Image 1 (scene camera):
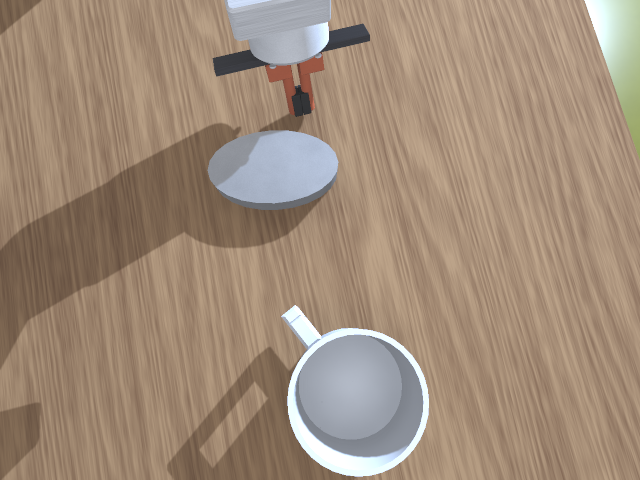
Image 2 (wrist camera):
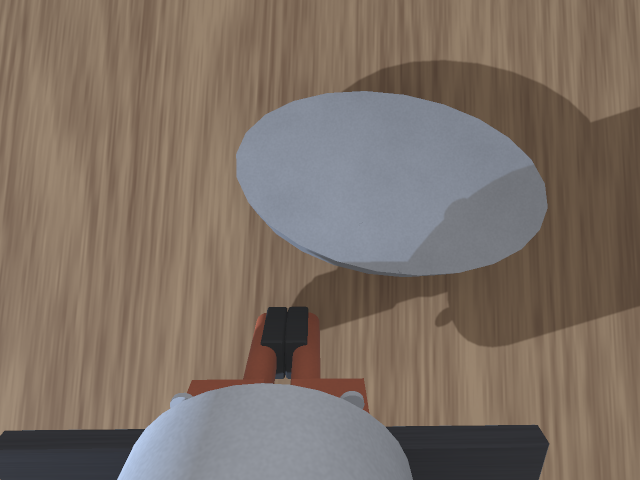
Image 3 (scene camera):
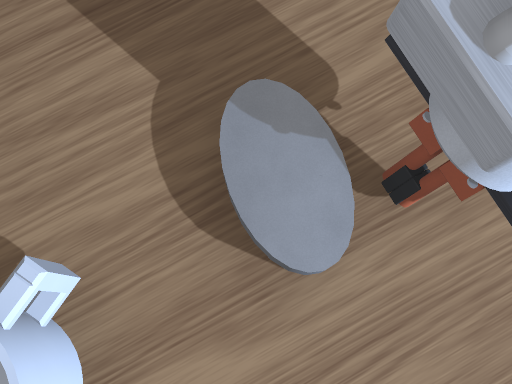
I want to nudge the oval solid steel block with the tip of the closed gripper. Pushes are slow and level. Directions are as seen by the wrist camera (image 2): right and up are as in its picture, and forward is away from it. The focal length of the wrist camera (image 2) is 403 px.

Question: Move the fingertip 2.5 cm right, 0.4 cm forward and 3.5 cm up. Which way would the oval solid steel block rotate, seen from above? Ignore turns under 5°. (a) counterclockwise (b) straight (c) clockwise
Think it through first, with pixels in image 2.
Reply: The push goes from [288, 323] to [358, 224].
In image 2, it goes mostly up.
The center of mass is at [385, 188].
The push's line passes through the center of mass.
Pushing up, through the center of mass, slides it with almost no turn.
Answer: b

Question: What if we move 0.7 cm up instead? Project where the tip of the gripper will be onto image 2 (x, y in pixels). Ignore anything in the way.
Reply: [288, 304]

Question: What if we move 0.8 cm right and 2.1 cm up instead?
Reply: [310, 264]

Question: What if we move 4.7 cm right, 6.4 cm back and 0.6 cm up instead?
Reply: [500, 360]
